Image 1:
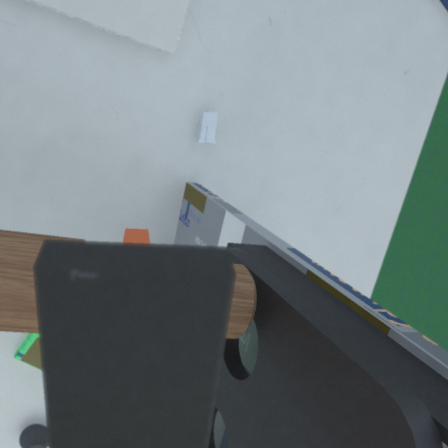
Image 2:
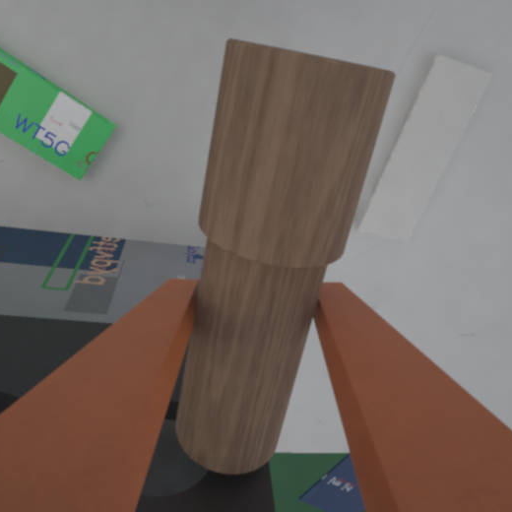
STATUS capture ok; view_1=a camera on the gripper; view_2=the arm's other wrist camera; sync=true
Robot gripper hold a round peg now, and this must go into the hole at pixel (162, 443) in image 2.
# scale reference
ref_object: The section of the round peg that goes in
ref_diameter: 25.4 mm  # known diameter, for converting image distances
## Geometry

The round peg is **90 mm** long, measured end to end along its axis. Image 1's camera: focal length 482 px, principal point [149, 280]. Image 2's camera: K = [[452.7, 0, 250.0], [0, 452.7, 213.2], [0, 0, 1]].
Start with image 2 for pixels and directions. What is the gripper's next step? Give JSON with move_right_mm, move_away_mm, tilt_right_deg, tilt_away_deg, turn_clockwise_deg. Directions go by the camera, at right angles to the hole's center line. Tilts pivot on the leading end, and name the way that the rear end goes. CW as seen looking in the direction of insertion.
{"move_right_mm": -15.0, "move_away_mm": -3.3, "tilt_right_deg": -1, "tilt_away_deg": -3, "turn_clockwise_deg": 0}
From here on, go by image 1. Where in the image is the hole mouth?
[238, 342]
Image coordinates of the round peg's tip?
[241, 301]
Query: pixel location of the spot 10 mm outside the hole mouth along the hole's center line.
[213, 342]
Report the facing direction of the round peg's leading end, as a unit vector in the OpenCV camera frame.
[0.96, 0.09, 0.27]
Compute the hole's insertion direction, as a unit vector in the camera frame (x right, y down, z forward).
[0.95, 0.05, 0.31]
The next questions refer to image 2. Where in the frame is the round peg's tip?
[226, 433]
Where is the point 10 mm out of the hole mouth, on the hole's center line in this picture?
[166, 413]
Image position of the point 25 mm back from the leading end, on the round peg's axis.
[244, 351]
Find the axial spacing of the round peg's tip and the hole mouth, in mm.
2
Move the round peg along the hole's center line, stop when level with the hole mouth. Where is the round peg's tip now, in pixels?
[224, 440]
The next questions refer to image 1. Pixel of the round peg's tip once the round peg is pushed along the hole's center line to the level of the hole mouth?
[247, 302]
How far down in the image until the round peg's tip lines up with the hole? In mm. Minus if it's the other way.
+14
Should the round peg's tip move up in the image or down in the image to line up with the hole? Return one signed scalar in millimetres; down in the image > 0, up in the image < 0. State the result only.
+14
